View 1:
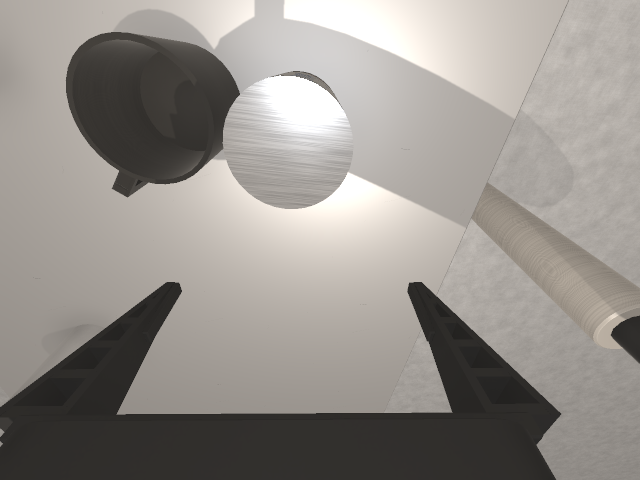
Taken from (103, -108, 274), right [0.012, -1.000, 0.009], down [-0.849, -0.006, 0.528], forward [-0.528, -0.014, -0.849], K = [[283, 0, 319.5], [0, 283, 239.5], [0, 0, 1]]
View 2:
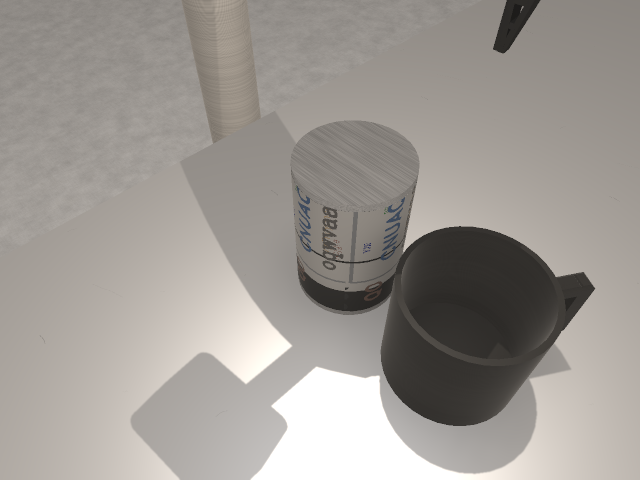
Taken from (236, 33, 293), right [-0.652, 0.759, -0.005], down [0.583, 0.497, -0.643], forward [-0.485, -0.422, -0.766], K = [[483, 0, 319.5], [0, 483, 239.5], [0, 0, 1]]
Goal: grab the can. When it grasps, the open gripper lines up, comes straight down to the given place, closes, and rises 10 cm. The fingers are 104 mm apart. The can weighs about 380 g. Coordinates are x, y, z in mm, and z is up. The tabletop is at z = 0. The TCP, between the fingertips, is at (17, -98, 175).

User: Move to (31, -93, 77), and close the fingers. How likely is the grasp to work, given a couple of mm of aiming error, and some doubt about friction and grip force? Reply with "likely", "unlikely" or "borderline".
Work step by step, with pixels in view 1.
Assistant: Open fingertips: (223, 180) and (367, 181)
Their height above the table: 77 mm
Way in: clear.
The fingers overlap it by 33 mm from their tips.
They meet a corner or a slope.
That's too steep for friction to hold.
Answer: unlikely
